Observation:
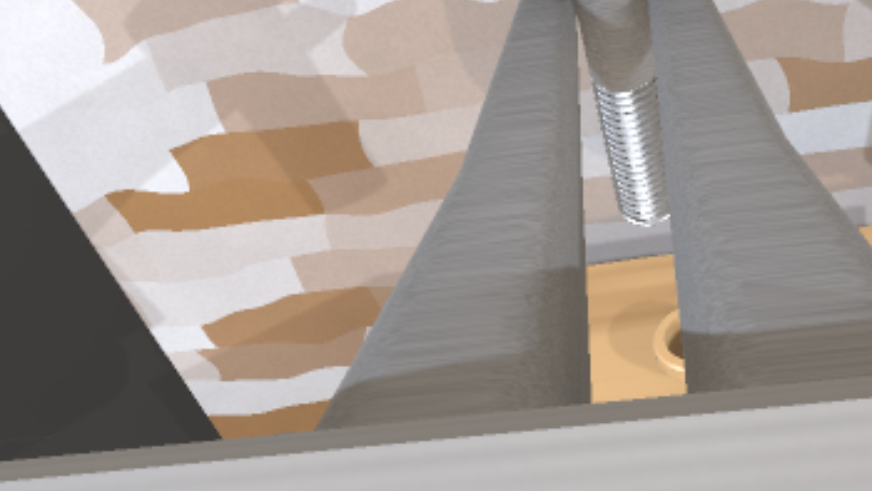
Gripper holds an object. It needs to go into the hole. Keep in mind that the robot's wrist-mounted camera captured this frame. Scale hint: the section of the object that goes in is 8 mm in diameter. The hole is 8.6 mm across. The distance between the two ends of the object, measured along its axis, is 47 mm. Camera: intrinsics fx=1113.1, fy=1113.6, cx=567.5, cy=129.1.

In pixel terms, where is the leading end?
[648, 203]
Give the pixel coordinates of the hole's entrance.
[693, 335]
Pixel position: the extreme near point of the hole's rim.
[699, 359]
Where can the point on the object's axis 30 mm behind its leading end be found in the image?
[616, 28]
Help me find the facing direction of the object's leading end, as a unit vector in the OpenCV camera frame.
[0.16, 0.67, 0.72]
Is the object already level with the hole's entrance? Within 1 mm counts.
No
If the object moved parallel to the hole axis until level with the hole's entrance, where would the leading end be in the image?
[680, 344]
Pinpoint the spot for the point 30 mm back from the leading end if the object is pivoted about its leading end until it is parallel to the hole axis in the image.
[604, 11]
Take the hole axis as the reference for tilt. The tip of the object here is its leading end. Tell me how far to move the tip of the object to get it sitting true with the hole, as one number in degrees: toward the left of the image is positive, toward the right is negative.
-2°
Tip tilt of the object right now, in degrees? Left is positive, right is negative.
+2°
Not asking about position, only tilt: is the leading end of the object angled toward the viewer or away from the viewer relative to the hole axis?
Away
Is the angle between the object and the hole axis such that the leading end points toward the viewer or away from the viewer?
Away
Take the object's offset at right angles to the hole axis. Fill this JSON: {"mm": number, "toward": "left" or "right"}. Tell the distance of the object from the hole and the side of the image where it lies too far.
{"mm": 2, "toward": "left"}
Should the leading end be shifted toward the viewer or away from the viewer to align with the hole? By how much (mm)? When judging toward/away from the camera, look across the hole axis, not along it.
Away, 1 mm
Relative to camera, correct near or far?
Far
